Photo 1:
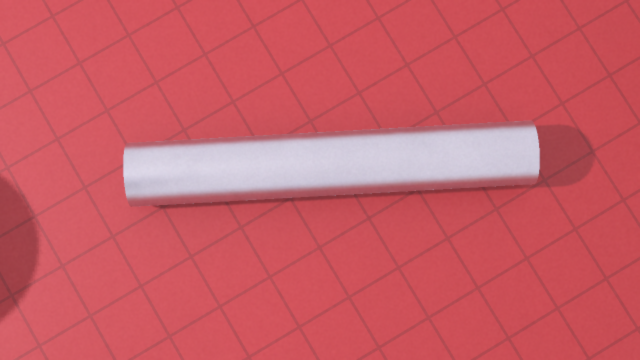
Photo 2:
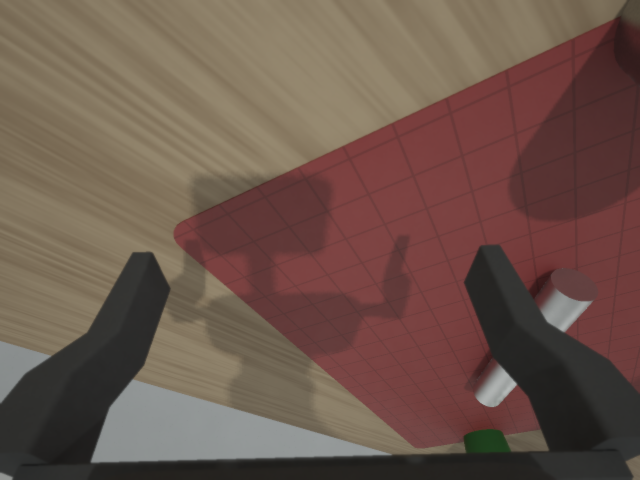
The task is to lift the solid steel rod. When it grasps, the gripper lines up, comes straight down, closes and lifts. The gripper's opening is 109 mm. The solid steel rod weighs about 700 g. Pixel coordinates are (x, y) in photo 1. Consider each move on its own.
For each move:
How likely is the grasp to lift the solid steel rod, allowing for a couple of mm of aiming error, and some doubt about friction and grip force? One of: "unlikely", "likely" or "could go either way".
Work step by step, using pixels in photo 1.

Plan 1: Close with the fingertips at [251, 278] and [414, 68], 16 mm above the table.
Way in: clear.
The fingers overlap it by 10 mm from their tips.
They meet a corner or a slope.
That's too steep for friction to hold.
Answer: unlikely

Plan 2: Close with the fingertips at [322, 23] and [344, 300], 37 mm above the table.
Way in: clear.
Between the pads: nothing. They close 11 mm short of it.
Answer: unlikely
